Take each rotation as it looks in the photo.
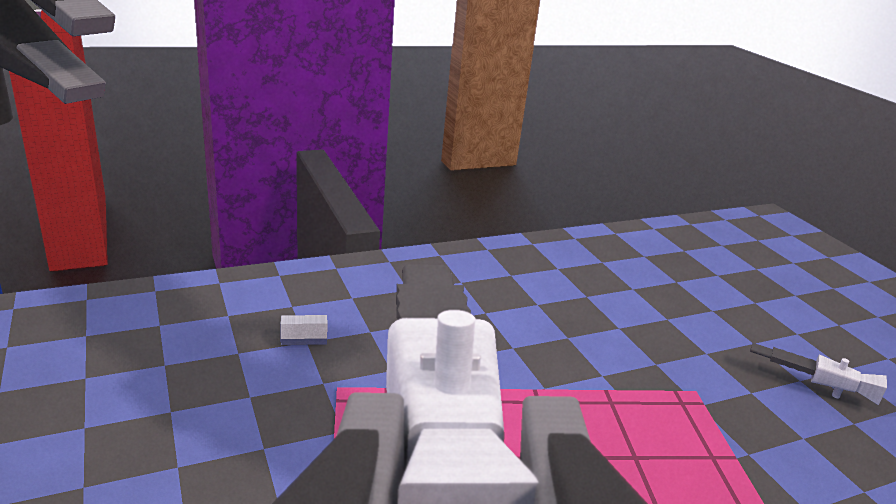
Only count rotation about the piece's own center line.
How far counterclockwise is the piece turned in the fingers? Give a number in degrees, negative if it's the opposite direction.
-3
